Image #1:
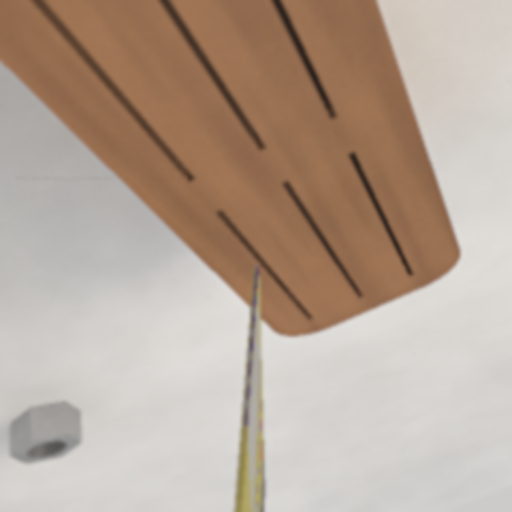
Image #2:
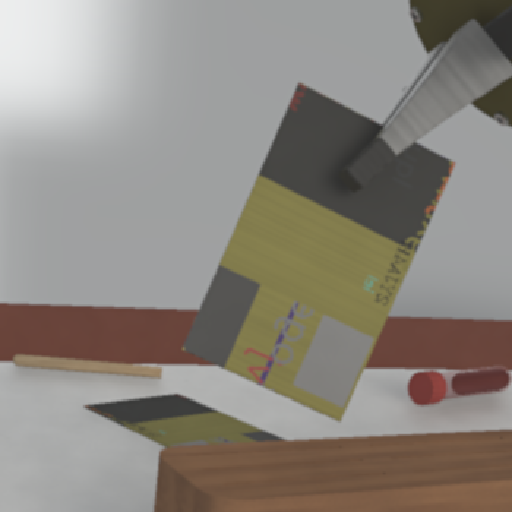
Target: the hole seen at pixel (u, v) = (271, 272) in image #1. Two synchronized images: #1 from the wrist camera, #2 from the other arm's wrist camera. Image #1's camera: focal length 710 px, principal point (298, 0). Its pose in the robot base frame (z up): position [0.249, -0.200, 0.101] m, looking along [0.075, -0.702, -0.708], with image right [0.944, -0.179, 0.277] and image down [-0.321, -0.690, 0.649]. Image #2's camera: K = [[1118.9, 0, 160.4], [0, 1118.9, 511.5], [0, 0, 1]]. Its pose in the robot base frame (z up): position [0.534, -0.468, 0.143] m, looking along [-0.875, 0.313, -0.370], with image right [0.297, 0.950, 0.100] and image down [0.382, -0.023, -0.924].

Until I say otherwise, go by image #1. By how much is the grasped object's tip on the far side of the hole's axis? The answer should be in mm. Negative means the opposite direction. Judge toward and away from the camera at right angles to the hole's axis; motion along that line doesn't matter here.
1.9
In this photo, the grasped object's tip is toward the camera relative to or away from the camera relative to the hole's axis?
away
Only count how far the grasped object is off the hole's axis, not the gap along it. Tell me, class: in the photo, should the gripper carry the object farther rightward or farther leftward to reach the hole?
It should carry it farther rightward.
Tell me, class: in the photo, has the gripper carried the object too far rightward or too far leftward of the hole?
It has carried it too far leftward.
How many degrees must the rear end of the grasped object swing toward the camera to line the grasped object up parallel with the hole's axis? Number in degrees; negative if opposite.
-22
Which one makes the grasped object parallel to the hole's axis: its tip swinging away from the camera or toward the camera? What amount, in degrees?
22° toward
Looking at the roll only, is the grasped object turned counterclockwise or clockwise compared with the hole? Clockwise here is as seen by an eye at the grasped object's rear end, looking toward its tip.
clockwise
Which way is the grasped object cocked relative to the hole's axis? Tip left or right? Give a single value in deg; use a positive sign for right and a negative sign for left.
14
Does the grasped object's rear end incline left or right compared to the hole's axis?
left
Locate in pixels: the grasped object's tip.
(260, 386)
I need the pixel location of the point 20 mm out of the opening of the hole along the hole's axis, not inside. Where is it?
(300, 380)
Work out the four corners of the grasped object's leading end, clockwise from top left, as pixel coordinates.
(253, 271), (259, 271), (265, 485), (260, 485)
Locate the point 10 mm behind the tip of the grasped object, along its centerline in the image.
(256, 441)
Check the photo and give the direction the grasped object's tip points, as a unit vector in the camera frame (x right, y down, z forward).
[0.00, -0.38, 0.93]
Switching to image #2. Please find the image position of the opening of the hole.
(266, 450)
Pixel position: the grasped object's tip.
(262, 386)
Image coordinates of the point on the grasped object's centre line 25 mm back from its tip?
(295, 310)
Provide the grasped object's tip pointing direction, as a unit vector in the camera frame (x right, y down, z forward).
[-0.40, 0.91, 0.04]
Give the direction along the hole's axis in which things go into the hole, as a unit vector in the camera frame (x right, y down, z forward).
[-0.10, 0.92, 0.37]
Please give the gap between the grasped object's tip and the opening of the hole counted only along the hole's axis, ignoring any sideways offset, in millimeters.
18.3
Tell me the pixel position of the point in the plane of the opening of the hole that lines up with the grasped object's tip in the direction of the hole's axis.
(254, 443)
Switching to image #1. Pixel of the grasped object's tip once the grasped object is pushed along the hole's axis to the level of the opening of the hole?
(237, 288)
